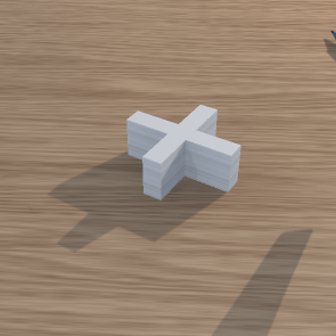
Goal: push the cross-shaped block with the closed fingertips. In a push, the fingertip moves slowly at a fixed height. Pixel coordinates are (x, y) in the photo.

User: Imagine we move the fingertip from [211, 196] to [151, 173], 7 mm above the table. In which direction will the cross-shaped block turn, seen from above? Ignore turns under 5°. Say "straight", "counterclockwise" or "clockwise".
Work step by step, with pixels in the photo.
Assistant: In the photo, it goes mostly left.
The center of mass is at [181, 150]. Projected to the push's height, it's at [181, 160].
The push's line passes below the center of mass.
Pushing left, below the center of mass, turns it clockwise.
Answer: clockwise
